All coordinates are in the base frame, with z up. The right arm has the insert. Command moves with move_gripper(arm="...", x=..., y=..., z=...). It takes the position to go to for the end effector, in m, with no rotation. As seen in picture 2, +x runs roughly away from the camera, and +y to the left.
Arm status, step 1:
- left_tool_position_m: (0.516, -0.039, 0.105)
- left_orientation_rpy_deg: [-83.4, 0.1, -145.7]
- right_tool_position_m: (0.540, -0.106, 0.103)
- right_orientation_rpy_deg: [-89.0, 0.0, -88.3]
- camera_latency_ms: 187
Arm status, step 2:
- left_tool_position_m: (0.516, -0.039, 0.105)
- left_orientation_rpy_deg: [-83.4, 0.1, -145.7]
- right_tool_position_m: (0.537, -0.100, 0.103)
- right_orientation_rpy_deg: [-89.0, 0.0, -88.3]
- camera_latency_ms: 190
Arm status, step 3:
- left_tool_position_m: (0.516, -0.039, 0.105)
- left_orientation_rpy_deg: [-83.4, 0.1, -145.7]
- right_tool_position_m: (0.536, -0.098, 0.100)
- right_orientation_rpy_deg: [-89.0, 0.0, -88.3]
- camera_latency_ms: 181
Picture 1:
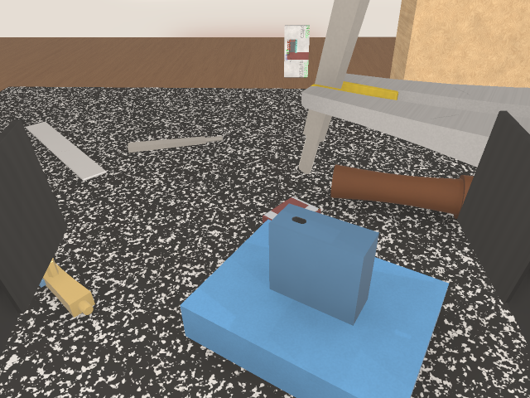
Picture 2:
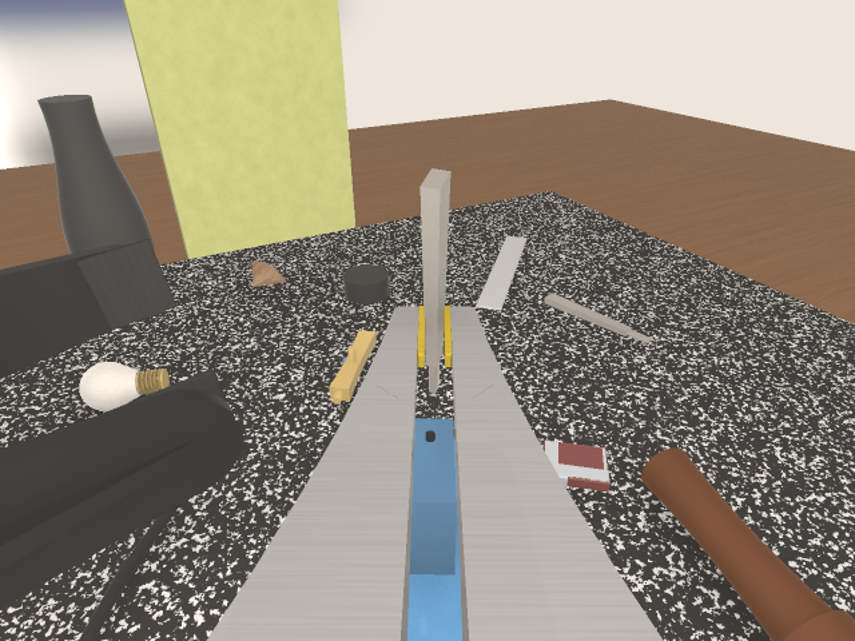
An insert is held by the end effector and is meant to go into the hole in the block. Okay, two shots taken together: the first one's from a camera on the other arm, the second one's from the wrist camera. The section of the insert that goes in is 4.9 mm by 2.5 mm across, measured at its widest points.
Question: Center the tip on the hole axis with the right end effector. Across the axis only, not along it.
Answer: move_gripper(arm="right", x=0.537, y=-0.097, z=0.100)

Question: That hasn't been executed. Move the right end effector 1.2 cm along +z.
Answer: move_gripper(arm="right", x=0.536, y=-0.098, z=0.112)
